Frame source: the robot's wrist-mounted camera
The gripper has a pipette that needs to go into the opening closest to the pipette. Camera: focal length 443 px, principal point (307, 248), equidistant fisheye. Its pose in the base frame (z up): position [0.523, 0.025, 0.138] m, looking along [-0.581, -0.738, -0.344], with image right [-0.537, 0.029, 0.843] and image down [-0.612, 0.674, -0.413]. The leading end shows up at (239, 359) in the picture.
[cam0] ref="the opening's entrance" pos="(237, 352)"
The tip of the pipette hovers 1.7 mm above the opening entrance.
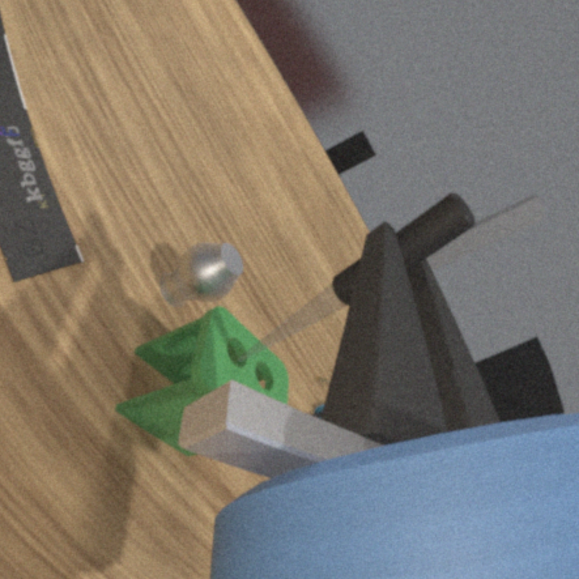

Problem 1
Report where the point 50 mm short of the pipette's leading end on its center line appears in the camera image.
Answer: (346, 289)

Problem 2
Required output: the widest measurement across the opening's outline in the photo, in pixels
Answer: 32 px

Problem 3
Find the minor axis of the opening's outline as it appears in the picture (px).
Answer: 18 px

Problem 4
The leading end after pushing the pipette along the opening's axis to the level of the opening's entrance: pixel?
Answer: (236, 360)

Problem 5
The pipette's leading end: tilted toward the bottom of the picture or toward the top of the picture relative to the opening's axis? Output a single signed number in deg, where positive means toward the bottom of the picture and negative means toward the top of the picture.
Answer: 9

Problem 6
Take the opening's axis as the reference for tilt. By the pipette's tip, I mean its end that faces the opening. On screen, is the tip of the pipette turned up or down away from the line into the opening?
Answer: down

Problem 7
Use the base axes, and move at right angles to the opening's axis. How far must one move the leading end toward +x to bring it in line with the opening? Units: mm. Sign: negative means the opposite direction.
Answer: 0

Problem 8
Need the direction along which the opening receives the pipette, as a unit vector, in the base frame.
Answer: [0.00, 0.00, -1.00]

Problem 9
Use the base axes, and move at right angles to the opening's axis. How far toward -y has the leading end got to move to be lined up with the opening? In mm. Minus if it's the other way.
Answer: 4

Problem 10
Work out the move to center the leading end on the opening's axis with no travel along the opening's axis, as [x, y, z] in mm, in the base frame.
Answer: [-0.2, -3.8, 0.0]

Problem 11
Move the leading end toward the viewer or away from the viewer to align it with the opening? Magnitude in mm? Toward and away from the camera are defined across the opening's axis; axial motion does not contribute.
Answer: Away, 3 mm

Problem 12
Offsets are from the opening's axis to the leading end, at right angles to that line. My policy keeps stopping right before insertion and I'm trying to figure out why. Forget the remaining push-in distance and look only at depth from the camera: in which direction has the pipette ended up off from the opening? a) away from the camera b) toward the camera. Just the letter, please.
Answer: b

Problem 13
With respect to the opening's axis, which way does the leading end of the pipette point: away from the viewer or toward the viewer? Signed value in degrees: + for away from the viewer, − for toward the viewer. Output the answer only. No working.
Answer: 10

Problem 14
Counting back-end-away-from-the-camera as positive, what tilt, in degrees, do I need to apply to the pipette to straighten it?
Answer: 10 degrees
